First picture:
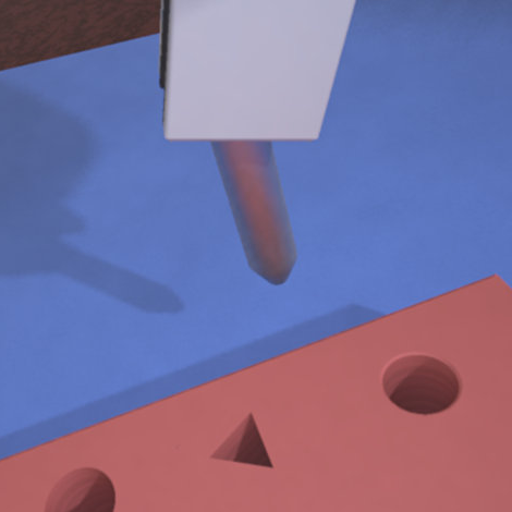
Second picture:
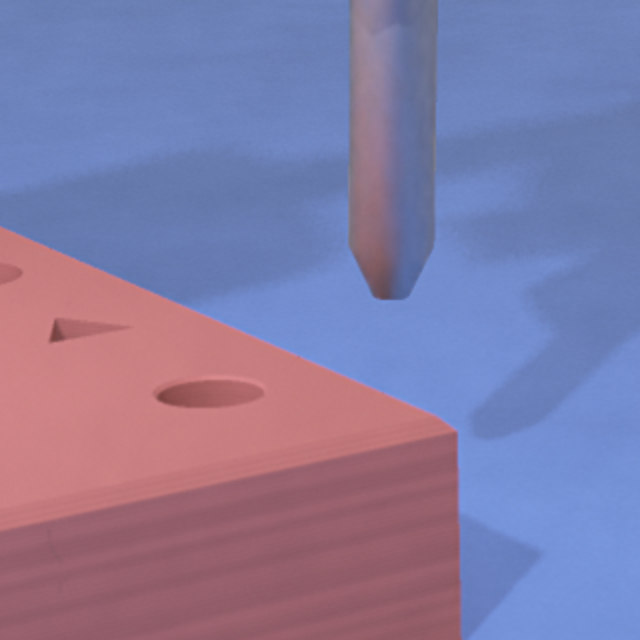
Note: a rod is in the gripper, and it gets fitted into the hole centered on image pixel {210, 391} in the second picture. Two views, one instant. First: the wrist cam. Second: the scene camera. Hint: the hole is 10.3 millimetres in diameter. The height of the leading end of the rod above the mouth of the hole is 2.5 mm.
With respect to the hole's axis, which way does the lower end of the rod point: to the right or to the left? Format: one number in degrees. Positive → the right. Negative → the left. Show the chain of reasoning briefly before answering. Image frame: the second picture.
Lower end at (390, 295)
20 mm back along its center line: (392, 100)
If it were straight, that would be at (385, 100)
The difference has a component of 7.0 px to the right
At about 9.98 px/mm, that's 7.0 / 9.98 = 0.7 mm
Its back end leans asin(0.7 / 20) = 2° that way, so its lower end points to the left
=> -2
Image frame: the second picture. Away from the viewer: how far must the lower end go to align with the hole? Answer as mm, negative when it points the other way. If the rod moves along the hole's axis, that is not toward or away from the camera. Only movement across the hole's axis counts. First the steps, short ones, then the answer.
The second picture: lower end at (390, 295), hole at (210, 391)
The first picture: lower end at (277, 277), hole at (419, 382)
Let g be the gap along the axis, d the offset away from the second picture's camera, and s the offset to the right in the second picture
s ≈ 18.2 mm
In the second picture it looks 8.9 mm out along the axis: 0.96 g + 0.28 d - 0.01 s = 8.9
In the first picture it looks -22.5 mm across the axis (right is positive): -1.0 d + 0.05 s = -22.5
Solving: g = 2.6 mm, d = 23.4 mm
=> -23.4
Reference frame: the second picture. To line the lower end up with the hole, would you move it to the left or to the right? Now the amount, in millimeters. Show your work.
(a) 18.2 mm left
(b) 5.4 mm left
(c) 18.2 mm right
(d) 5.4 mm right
Lower end at (390, 295), hole at (210, 391)
Gap along the axis ≈ 2.5 mm
Pushed straight in, it lands at (391, 319)
Its miss has a component of 183.5 px to the right
Scale that way ≈ 10.07 px/mm
Offset = 183.5 / 10.07 = 18.2 mm
=> a
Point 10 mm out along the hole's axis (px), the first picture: (417, 342)
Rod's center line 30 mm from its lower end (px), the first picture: (241, 143)
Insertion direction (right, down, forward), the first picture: [0.35, 0.69, 0.63]
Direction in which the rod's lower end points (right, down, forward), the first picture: [0.35, 0.71, 0.61]
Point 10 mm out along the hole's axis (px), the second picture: (205, 288)
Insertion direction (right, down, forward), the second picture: [0.02, 0.92, 0.39]
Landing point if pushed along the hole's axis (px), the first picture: (280, 286)
